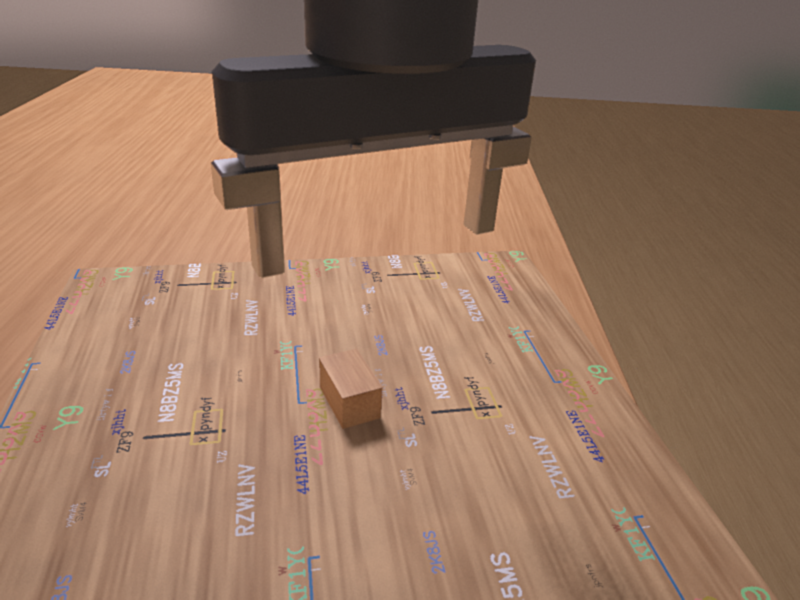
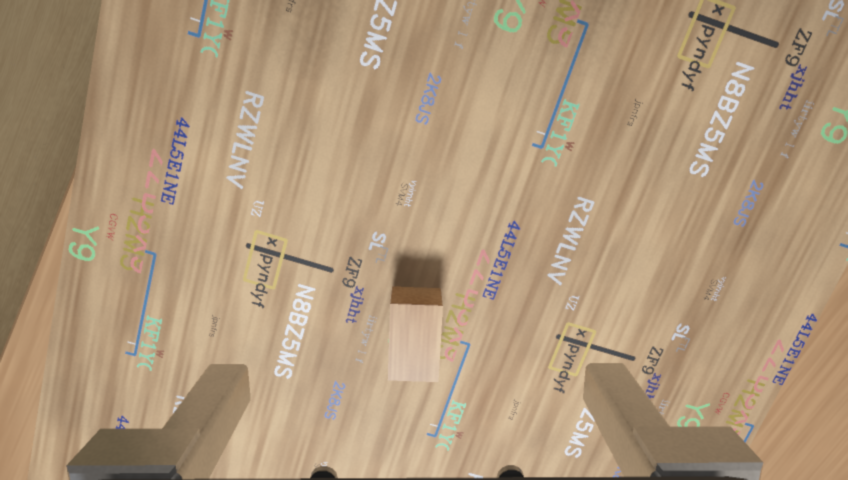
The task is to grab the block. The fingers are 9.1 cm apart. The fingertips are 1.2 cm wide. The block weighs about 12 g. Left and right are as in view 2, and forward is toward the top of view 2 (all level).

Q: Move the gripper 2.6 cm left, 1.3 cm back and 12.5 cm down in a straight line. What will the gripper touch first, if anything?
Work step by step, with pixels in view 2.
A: Path of the gripper's tip: (417, 381) to (364, 277)
Height above the table: 11.8 cm to -0.7 cm
After 12.2 cm, a finger hits the table at (463, 271).
Answer: The table
